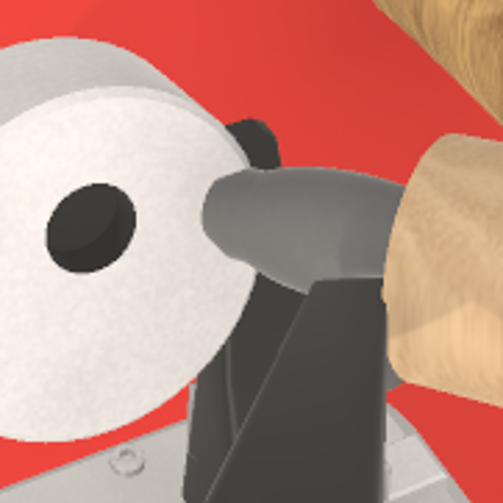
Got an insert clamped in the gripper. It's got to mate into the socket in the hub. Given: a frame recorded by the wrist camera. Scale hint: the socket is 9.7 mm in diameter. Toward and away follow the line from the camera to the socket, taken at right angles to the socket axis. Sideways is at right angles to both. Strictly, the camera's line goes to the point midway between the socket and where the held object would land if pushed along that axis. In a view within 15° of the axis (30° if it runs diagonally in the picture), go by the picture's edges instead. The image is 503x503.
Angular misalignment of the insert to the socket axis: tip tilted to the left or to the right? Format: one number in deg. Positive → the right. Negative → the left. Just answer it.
-27
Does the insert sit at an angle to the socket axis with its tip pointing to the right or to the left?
left
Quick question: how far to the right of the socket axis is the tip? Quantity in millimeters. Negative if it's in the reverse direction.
10
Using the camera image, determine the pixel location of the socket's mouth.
[91, 228]
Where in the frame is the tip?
[217, 207]
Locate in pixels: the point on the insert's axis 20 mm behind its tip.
[396, 247]
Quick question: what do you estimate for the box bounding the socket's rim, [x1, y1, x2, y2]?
[45, 183, 136, 273]
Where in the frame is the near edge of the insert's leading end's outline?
[208, 190]
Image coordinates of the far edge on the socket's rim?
[119, 257]
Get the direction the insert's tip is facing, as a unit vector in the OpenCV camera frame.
[-0.87, -0.09, 0.48]
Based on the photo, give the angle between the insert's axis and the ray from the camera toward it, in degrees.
61 degrees
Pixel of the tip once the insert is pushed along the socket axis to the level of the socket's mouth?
[205, 196]
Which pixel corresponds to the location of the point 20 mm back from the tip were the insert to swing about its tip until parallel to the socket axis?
[311, 296]
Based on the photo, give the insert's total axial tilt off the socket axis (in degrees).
34 degrees
